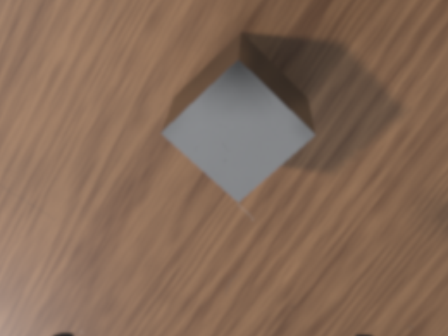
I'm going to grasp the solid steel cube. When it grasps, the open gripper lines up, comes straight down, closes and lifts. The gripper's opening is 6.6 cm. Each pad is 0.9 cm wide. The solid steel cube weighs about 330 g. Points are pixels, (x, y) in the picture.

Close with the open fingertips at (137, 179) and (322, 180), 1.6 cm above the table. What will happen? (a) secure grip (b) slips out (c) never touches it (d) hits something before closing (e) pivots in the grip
b
